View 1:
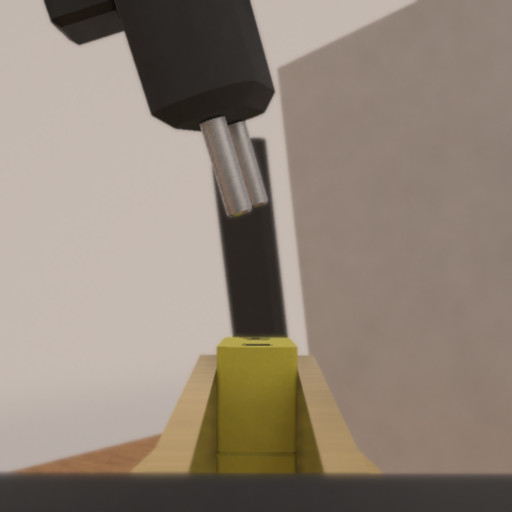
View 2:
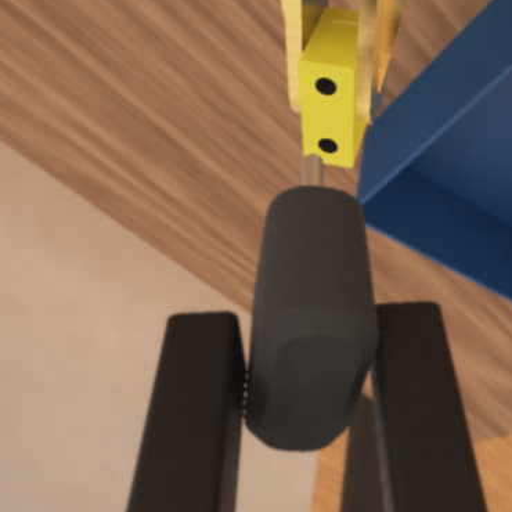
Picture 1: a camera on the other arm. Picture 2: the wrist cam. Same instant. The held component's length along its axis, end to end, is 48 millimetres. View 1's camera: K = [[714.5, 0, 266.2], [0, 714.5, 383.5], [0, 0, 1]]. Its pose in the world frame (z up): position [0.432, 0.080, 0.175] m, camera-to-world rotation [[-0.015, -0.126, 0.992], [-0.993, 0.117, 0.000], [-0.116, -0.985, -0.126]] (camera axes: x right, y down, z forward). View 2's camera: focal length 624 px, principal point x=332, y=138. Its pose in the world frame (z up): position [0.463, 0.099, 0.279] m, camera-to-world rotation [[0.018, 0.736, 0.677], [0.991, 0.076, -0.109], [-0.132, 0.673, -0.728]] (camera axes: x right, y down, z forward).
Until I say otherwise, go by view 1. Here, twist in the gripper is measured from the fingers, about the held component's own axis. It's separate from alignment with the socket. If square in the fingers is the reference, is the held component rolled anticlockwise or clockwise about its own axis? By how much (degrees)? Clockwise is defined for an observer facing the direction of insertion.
clockwise, 12°
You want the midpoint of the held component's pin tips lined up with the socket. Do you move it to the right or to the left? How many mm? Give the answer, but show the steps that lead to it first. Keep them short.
Leading end at x=249, y=210, socket at x=257, y=341
Gap along the axis ≈ 23.6 mm
Pushed straight in, it lands at x=249, y=341
Its miss has a component of 7.8 px to the left
Scale that way ≈ 5.48 px/mm
Offset = 7.8 / 5.48 = 1.4 mm
Final answer: right, 1.4 mm
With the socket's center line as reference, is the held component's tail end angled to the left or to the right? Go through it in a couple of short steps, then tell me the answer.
Leading end at x=249, y=210
30 mm back along its center line: x=198, y=35
If it were straight, that would be at x=250, y=35
The difference has a component of 51.3 px to the left
At about 5.81 px/mm, that's 51.3 / 5.81 = 8.8 mm
Its tail end leans asin(8.8 / 30) = 17° that way, so its leading end points to the right
Final answer: left
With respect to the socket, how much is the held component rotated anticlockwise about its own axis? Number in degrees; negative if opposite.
-11
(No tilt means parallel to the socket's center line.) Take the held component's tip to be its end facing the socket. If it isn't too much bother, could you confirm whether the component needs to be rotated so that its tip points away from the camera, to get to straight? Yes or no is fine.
No
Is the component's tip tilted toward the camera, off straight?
No.
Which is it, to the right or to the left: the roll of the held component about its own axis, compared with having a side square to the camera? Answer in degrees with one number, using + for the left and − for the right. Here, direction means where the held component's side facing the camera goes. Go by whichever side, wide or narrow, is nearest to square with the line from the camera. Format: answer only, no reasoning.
10
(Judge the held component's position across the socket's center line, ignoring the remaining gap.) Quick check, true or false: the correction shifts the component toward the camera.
True
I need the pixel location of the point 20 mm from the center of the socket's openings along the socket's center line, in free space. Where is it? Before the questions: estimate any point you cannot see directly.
x=257, y=229
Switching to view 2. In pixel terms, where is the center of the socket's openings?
x=326, y=117
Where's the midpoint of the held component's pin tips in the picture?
x=305, y=195
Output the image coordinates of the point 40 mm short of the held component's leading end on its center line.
x=307, y=352
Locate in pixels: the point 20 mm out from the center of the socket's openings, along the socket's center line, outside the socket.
x=303, y=176
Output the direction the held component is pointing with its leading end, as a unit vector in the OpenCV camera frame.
[-0.04, -0.57, 0.82]
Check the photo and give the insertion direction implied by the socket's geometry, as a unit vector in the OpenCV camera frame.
[0.25, -0.67, 0.70]
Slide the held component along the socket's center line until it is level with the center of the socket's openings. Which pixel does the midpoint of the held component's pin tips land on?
x=332, y=124
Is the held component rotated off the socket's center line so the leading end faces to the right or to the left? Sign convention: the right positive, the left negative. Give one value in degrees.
-14
